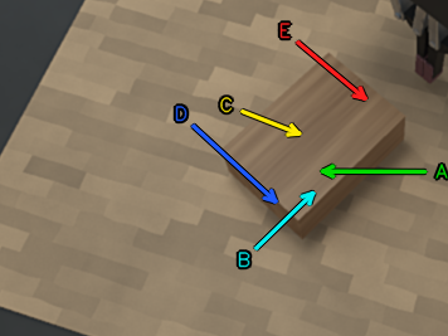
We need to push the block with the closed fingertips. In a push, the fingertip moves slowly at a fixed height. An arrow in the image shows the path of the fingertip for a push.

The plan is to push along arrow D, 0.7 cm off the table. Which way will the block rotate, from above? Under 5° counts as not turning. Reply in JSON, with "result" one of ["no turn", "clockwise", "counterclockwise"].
{"result": "counterclockwise"}
